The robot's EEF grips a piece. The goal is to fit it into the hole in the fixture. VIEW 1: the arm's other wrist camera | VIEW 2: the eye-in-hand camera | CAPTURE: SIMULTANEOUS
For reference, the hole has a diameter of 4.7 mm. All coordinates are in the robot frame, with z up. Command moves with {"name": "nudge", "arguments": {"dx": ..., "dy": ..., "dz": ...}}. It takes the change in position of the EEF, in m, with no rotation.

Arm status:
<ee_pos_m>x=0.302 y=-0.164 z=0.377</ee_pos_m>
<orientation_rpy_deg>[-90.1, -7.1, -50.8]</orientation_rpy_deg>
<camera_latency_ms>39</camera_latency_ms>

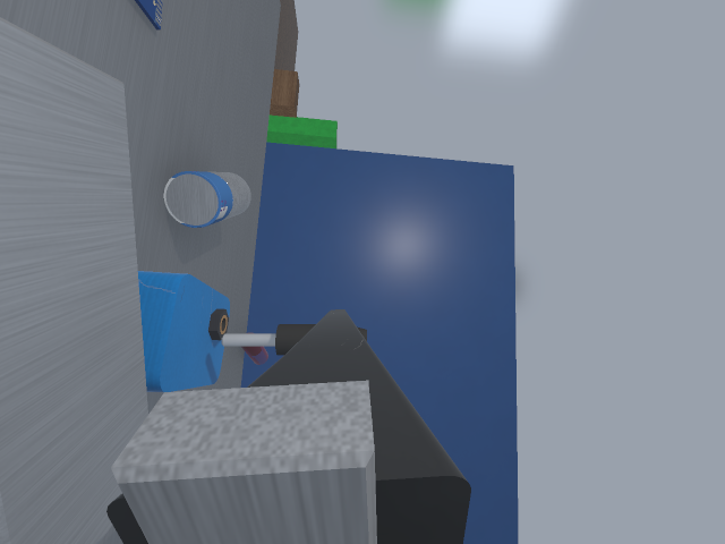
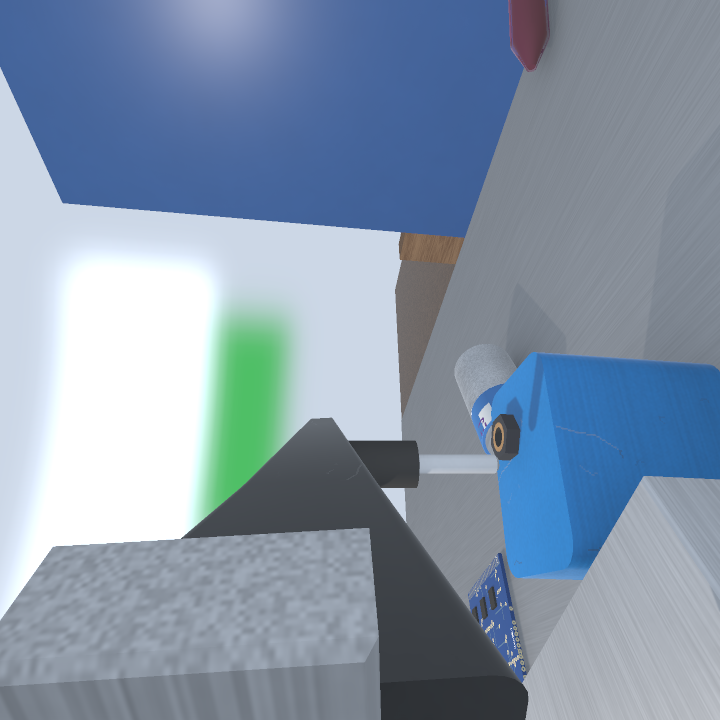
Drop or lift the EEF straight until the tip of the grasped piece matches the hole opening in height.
{"name": "nudge", "arguments": {"dx": 0.000, "dy": 0.000, "dz": -0.003}}
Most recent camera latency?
39 ms
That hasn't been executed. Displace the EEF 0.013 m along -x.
{"name": "nudge", "arguments": {"dx": -0.013, "dy": 0.000, "dz": 0.000}}
